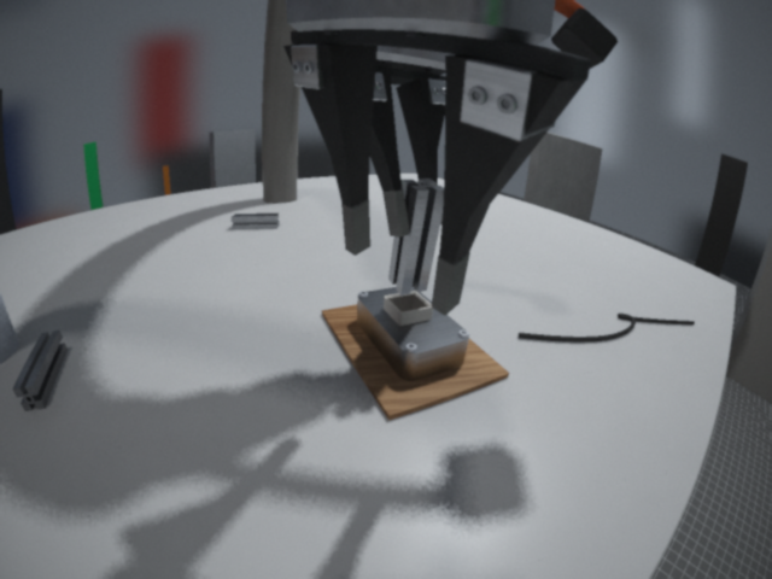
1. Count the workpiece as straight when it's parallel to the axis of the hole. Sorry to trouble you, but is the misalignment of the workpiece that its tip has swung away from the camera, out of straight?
Yes
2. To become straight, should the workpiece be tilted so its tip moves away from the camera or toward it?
It should be tilted so its tip moves toward the camera.
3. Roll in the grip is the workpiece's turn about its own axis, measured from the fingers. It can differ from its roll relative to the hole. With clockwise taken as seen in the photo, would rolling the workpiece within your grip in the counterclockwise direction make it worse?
No
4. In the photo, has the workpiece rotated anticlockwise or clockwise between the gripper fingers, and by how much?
It has rotated 16° clockwise between the fingers.
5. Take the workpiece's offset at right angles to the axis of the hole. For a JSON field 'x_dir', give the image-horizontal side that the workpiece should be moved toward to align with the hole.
right
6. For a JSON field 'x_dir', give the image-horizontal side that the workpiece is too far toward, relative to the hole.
left
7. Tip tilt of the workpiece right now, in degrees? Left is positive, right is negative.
+4°
